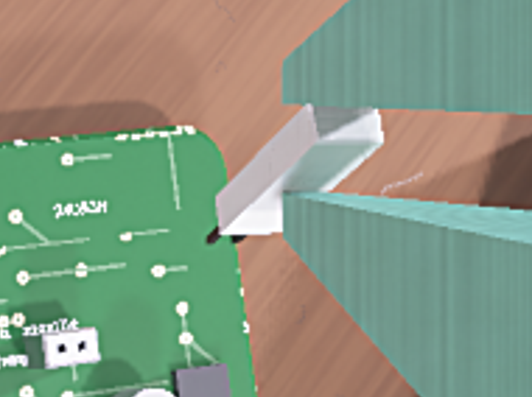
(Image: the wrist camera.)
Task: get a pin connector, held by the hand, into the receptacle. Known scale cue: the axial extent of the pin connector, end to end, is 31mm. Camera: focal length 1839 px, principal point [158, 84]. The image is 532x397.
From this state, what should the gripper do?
Tilt the pin connector's back end 14 deg down in the image, pivoting on its leading end. Twist it 5 deg counterclockwise, as seen from its back end. Move the pin connector 9.0 mm down in the image and 1.2 mm closer to the camera. Then slide it straight in.
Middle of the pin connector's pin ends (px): [221, 240]
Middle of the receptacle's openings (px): [71, 347]
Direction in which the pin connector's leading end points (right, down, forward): [-0.30, 0.38, 0.87]
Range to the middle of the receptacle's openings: 21.9 cm
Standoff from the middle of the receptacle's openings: 47.7 mm
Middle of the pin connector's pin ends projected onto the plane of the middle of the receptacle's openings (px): [71, 270]
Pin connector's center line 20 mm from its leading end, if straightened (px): [310, 222]
